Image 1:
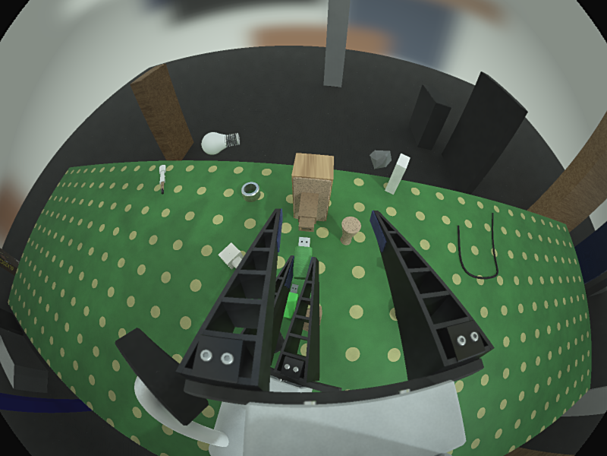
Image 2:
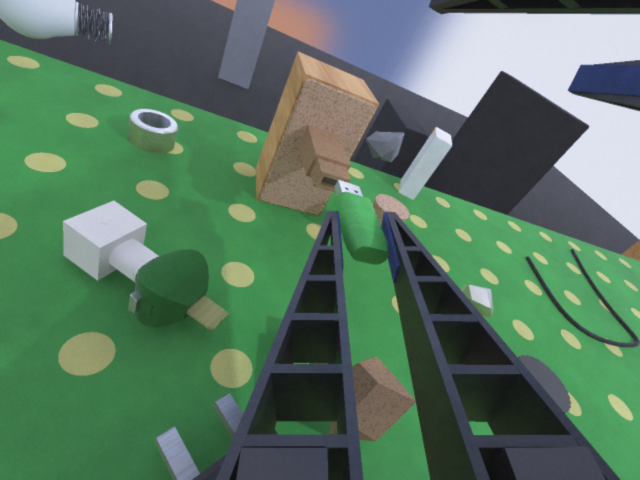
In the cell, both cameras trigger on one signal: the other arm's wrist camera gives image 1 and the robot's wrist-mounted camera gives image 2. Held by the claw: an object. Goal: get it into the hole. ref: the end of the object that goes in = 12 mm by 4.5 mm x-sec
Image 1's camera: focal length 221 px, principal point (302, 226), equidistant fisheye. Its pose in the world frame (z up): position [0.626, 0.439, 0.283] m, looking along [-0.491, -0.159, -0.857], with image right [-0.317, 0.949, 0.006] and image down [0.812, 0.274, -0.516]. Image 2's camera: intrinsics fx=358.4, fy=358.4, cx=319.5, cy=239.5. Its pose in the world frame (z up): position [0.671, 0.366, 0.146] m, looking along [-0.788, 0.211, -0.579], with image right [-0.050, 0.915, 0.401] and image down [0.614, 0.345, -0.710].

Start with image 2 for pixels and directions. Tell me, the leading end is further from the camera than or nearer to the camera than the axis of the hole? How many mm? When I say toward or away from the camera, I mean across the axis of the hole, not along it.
Nearer, 7.7 mm
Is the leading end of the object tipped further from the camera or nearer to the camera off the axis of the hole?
Nearer
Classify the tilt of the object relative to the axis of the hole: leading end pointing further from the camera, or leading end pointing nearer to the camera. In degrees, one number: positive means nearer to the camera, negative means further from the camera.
3.2
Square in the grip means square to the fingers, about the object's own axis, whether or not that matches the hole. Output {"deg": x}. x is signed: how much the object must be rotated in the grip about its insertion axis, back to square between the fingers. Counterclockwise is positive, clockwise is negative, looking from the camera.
{"deg": 25.4}
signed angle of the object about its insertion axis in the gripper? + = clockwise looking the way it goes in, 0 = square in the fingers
+25.4°
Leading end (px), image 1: (304, 238)
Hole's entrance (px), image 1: (306, 229)
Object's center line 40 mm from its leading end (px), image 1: (301, 273)
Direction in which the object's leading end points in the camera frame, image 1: [0.07, -0.88, 0.48]
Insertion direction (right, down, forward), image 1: [0.11, -0.85, 0.51]
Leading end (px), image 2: (346, 186)
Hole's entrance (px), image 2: (332, 183)
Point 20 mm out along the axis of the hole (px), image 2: (339, 205)
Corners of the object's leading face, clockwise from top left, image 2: (338, 179), (359, 186), (354, 193), (333, 186)
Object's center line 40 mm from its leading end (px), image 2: (367, 245)
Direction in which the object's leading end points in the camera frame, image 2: [-0.16, -0.71, 0.69]
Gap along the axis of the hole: 17.2 mm
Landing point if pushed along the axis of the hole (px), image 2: (340, 167)
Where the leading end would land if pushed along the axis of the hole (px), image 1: (306, 224)
